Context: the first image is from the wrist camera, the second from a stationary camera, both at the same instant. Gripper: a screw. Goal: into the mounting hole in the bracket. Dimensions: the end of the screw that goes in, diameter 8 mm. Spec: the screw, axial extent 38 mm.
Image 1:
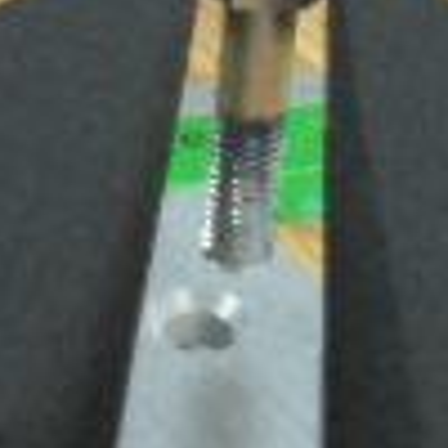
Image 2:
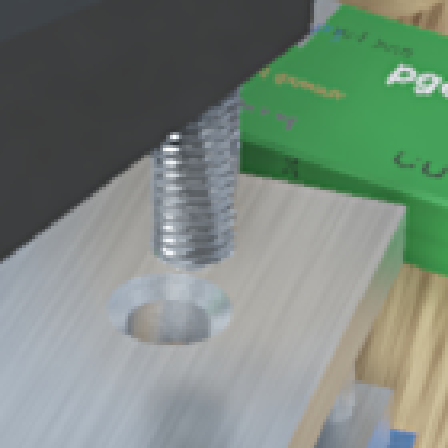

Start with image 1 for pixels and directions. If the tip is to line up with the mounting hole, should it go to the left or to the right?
left
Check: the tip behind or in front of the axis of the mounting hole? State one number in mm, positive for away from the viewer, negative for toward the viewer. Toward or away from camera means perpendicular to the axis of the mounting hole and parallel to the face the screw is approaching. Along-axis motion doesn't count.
-0.2
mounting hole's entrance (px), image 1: (198, 318)
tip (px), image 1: (236, 255)
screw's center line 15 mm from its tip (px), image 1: (248, 134)
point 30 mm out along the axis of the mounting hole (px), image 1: (219, 78)
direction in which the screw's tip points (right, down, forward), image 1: [-0.10, 0.93, 0.35]
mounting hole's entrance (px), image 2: (169, 308)
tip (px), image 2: (192, 248)
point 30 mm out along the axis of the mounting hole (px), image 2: (176, 30)
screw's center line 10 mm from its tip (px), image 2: (195, 155)
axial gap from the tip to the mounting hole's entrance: 8.9 mm
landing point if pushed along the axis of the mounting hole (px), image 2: (190, 327)
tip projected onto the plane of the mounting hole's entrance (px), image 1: (230, 322)
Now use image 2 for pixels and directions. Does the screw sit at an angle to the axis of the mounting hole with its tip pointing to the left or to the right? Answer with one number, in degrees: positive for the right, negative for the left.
0
